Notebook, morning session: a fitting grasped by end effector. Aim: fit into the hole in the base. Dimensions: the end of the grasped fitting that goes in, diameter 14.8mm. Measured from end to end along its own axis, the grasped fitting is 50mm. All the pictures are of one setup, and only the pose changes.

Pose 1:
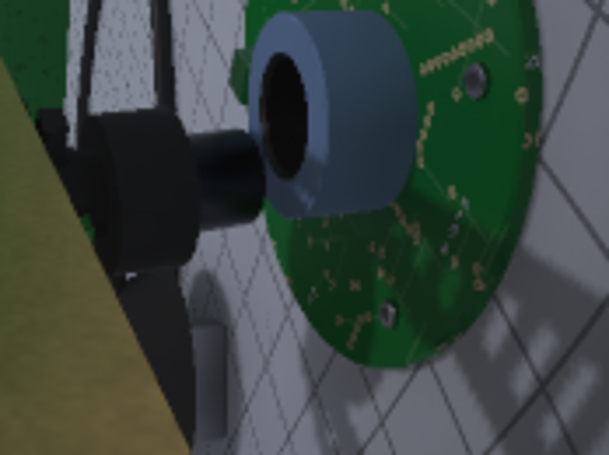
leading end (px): x=245, y=175
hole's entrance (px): x=282, y=116

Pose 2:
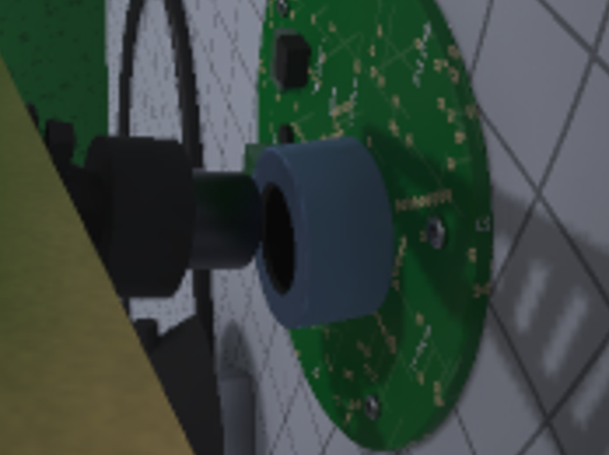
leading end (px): x=243, y=221
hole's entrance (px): x=276, y=238

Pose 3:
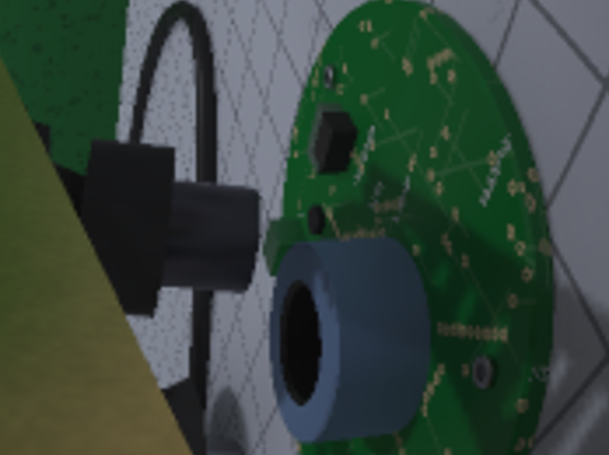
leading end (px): x=251, y=240
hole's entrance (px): x=298, y=343

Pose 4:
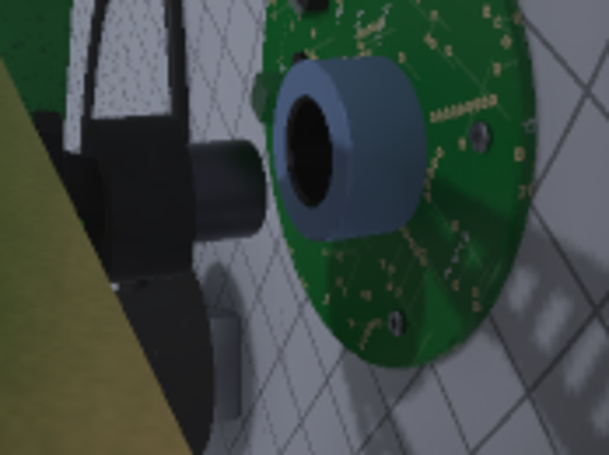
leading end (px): x=249, y=187
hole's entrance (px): x=307, y=151

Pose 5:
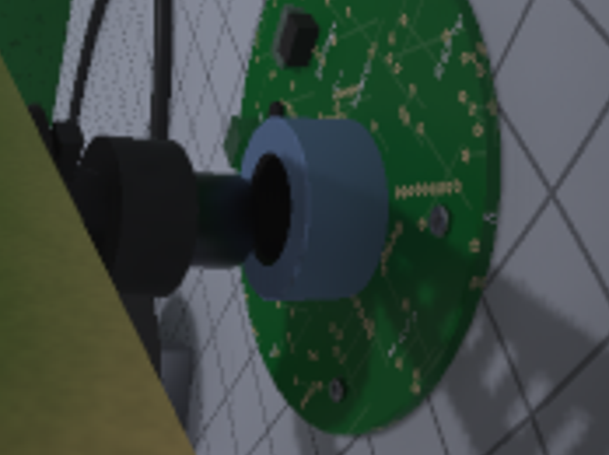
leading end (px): x=235, y=221
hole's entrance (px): x=267, y=209

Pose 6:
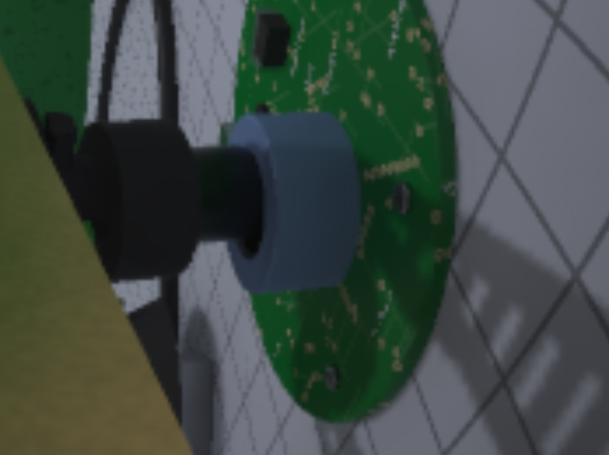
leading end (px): x=240, y=191
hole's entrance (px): x=246, y=204

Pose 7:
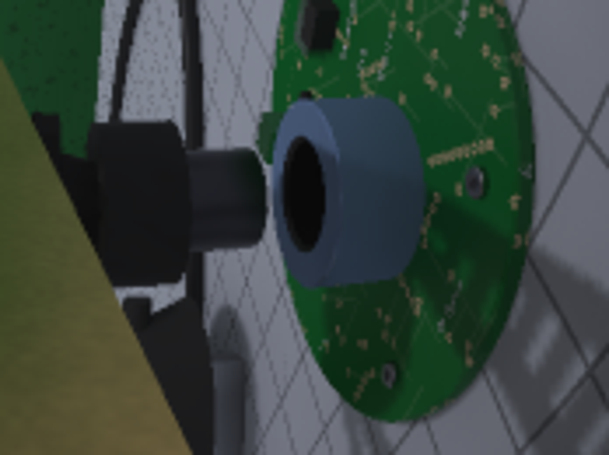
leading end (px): x=251, y=197
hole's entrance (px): x=302, y=194

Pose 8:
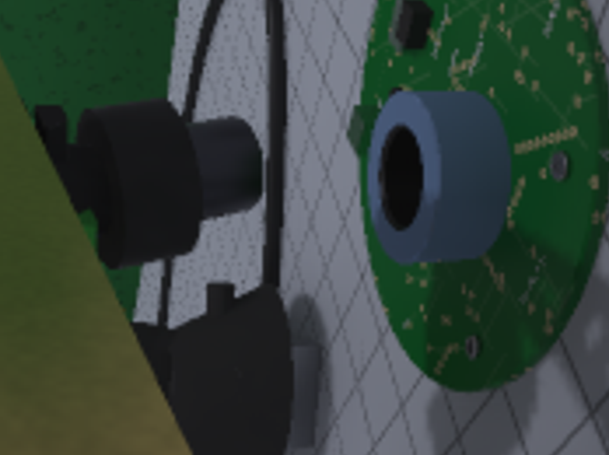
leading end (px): x=243, y=162
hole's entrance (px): x=399, y=177
